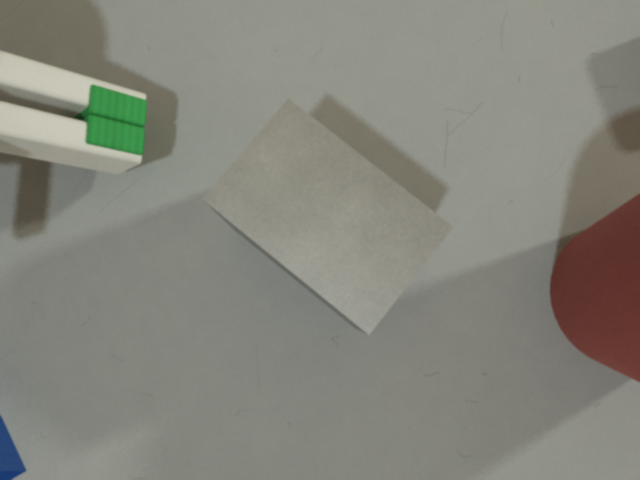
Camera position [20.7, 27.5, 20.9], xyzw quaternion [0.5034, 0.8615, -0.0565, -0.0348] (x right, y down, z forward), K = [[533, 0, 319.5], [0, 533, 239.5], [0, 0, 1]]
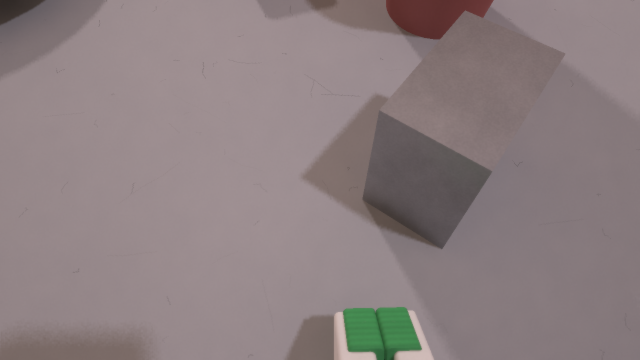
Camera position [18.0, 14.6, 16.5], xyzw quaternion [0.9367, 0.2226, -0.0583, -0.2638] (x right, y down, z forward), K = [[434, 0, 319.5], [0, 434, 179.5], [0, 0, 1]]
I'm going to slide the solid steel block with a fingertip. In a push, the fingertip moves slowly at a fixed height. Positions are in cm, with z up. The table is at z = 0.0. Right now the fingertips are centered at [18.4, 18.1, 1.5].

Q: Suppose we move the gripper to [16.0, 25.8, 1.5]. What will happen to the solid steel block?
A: It slides, and turns clockwise by about 30° (seen from above).

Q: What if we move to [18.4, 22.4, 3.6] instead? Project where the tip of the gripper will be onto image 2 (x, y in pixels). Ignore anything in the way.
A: [431, 209]

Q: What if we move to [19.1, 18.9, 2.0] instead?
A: [402, 324]

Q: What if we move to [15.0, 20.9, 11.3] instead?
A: [320, 9]
